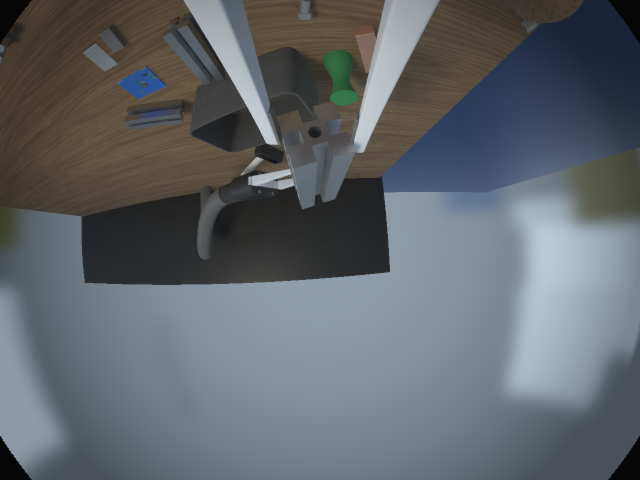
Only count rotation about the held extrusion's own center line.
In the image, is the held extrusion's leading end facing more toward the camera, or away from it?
Away
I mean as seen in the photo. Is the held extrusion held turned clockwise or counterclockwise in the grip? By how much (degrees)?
25 degrees counterclockwise
